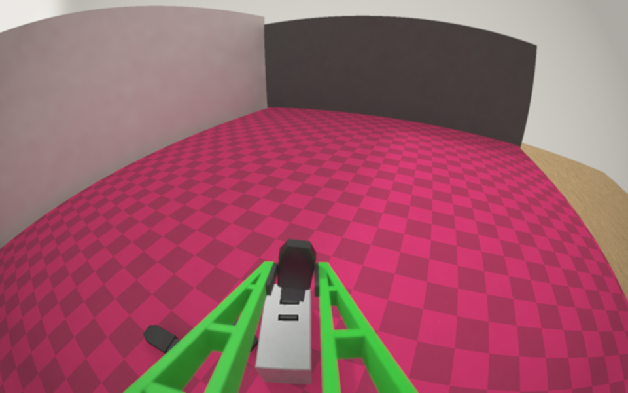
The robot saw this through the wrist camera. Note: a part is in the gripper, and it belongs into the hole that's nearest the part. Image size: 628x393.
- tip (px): [292, 297]
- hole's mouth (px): [288, 317]
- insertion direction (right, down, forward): [0.01, 0.86, 0.51]
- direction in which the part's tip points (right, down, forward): [-0.13, 0.86, 0.50]
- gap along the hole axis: 21.7 mm
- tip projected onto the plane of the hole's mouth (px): [294, 318]
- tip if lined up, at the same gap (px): [284, 296]
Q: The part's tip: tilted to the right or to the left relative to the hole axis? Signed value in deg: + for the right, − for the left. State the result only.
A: -8
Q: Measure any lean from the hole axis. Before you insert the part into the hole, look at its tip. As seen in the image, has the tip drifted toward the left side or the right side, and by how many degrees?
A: The left side, 8 degrees
